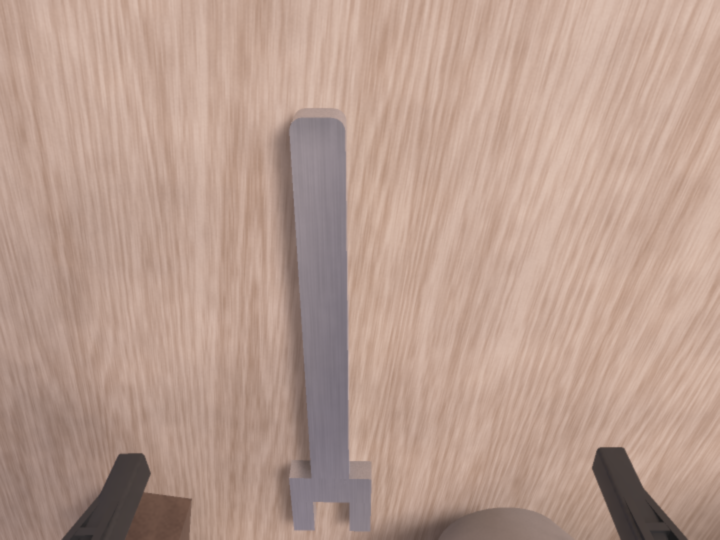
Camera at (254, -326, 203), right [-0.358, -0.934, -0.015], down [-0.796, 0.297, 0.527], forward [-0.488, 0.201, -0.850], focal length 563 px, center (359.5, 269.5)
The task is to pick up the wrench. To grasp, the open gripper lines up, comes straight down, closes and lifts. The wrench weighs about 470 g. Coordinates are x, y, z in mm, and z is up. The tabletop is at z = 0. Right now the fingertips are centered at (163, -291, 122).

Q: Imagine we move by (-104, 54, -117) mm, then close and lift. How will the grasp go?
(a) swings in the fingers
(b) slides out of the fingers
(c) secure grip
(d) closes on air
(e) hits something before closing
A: c
